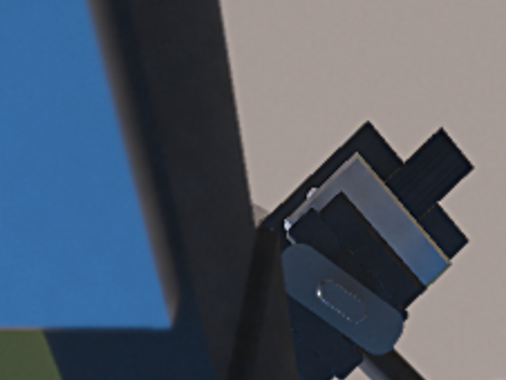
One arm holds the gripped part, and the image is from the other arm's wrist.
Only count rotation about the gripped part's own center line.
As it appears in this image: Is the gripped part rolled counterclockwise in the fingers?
yes
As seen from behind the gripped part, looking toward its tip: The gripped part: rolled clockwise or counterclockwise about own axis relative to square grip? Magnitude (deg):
11° clockwise
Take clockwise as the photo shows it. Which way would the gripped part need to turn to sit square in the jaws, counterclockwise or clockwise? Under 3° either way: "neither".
clockwise
